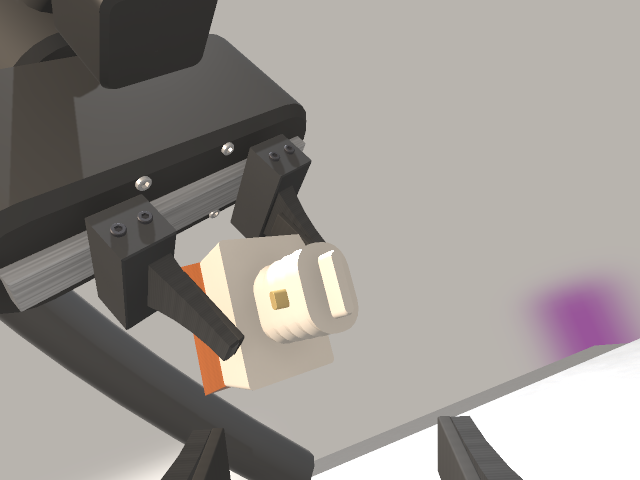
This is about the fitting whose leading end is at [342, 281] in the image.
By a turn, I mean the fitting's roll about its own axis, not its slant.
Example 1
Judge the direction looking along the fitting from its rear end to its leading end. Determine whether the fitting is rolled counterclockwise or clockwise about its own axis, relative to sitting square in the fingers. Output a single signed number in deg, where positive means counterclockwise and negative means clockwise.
24

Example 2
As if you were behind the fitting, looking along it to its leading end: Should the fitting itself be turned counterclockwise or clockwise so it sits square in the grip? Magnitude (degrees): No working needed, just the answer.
Clockwise, 24 deg

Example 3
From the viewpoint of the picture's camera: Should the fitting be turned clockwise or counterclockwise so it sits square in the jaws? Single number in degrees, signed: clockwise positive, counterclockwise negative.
-24
